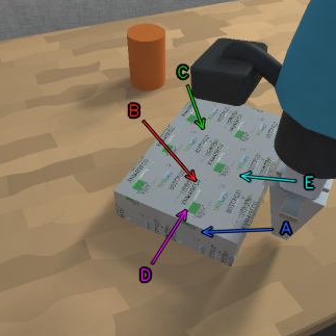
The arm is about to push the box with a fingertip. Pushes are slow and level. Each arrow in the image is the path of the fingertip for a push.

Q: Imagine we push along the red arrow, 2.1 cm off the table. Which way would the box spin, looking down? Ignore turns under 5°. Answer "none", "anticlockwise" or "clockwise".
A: anticlockwise
